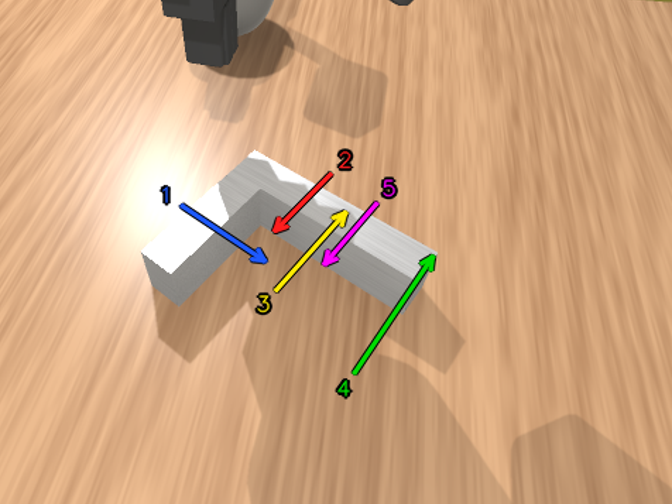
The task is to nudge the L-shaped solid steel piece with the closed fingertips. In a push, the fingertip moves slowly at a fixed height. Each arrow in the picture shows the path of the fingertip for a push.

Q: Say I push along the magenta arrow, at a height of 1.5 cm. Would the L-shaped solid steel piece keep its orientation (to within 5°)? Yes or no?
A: No
